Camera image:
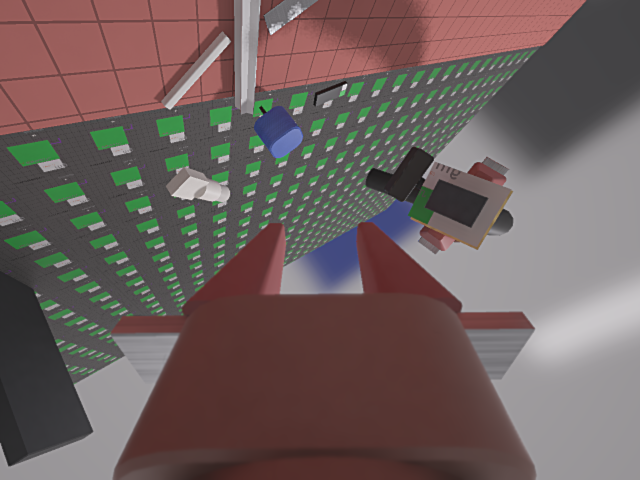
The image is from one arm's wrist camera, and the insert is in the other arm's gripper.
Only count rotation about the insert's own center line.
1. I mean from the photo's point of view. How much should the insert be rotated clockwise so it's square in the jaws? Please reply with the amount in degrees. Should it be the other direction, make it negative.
11

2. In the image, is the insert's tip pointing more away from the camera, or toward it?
toward
